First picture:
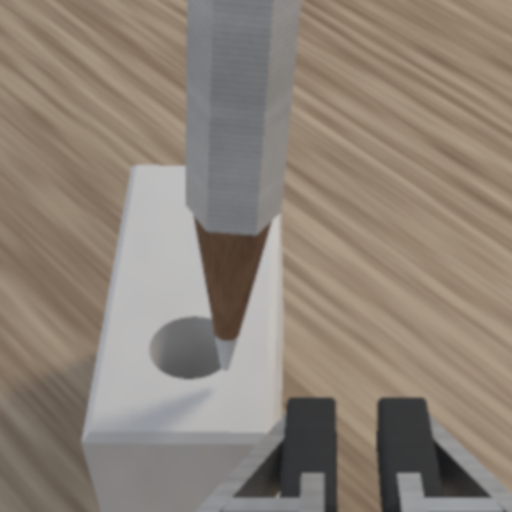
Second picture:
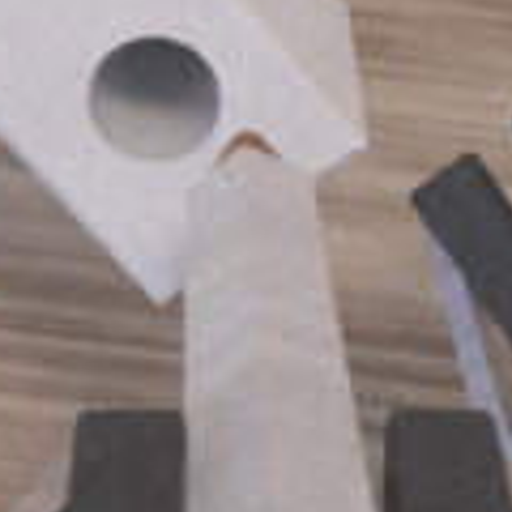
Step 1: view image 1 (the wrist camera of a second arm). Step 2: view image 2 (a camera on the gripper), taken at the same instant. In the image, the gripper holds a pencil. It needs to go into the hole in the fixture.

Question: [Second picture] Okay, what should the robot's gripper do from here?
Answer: Tilt the pencil's tail end 6.9 degrees away from the camera, pivoting on its leading end. Move the pencil 7 mm left and 1 mm toward the camera. Then slide it straight in.
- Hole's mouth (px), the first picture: (191, 347)
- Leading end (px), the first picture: (225, 367)
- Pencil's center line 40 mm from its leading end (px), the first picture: (241, 51)
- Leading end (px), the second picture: (245, 130)
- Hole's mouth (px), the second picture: (154, 100)
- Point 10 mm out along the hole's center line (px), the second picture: (150, 147)
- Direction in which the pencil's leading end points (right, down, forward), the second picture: [-0.02, -0.37, 0.93]
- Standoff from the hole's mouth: 3 mm
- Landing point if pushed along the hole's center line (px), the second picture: (245, 117)
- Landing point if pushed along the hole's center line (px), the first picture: (226, 382)
